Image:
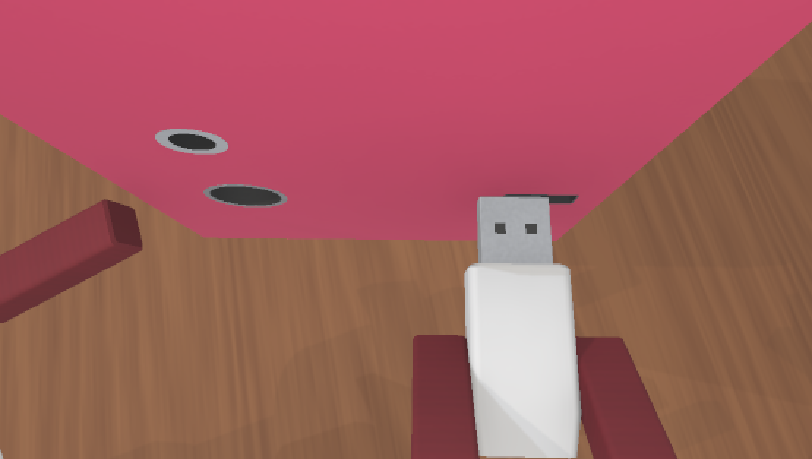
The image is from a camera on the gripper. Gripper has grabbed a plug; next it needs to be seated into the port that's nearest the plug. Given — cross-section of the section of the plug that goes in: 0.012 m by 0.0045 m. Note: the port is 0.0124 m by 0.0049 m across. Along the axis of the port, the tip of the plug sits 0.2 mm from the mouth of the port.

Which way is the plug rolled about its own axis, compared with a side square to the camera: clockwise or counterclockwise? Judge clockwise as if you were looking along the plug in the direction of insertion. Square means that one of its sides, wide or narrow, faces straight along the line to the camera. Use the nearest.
clockwise
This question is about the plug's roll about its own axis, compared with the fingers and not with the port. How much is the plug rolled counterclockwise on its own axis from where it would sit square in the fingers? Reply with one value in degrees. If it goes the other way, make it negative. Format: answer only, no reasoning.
0
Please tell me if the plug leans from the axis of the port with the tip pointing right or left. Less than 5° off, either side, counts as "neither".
neither
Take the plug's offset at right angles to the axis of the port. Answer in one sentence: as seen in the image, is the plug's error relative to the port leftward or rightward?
Its error is leftward.
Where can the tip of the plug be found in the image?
[511, 199]
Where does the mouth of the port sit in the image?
[538, 199]
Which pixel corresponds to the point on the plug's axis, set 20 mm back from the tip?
[517, 316]
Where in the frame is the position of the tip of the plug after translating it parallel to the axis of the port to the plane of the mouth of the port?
[511, 198]
